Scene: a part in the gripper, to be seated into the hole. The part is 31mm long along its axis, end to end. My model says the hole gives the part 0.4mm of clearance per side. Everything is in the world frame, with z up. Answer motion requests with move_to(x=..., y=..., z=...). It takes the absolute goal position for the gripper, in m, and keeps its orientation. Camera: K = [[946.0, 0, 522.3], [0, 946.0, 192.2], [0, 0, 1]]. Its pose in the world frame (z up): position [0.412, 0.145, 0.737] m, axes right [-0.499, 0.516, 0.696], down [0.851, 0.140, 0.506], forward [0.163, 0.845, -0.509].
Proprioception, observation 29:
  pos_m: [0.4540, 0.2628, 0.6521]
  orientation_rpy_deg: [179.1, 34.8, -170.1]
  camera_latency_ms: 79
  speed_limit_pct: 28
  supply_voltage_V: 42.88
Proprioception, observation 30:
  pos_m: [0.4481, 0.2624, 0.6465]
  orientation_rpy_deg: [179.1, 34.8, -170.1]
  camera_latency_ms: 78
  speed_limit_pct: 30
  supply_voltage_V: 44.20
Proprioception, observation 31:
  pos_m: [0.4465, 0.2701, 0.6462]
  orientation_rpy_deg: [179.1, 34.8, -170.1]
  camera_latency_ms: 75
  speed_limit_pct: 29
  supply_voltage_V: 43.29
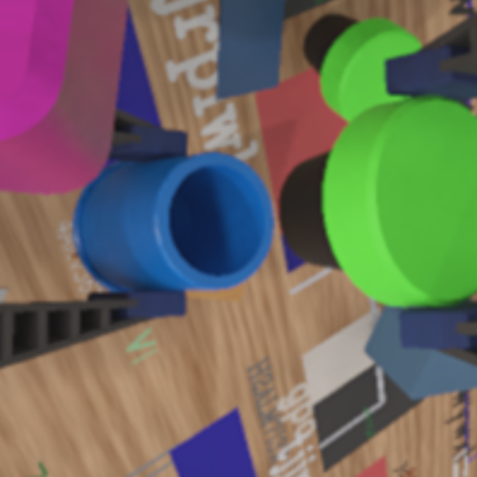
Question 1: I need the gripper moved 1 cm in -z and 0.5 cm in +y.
move_to(x=0.4465, y=0.2751, z=0.6362)
